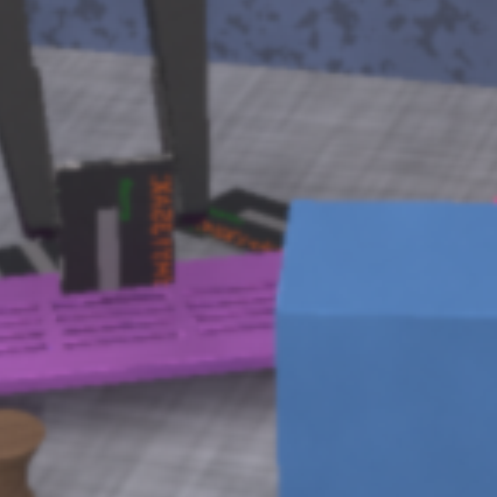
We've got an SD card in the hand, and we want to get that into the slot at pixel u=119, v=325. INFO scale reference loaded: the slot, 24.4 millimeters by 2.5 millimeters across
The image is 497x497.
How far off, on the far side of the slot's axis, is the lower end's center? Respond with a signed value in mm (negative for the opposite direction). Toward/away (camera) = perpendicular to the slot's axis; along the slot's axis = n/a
4.0
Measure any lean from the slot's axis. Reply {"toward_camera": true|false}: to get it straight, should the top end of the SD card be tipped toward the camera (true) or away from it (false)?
{"toward_camera": false}
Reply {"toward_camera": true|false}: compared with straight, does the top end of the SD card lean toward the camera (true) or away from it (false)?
{"toward_camera": true}
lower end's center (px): [117, 287]
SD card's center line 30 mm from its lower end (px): [114, 169]
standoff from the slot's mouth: 7.0 mm
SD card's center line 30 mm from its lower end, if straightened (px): [112, 157]
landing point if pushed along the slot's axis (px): [118, 317]
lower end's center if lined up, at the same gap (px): [117, 295]
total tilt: 10°
